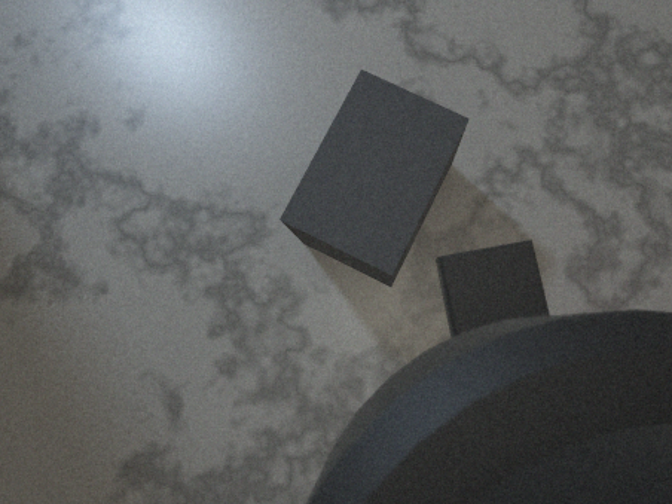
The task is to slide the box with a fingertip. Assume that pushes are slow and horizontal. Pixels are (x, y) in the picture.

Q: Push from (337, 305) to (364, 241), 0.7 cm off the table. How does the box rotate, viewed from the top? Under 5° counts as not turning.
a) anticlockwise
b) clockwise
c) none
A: c

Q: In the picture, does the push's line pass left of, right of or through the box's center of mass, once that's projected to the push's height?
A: Through it

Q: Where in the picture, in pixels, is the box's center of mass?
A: (377, 188)
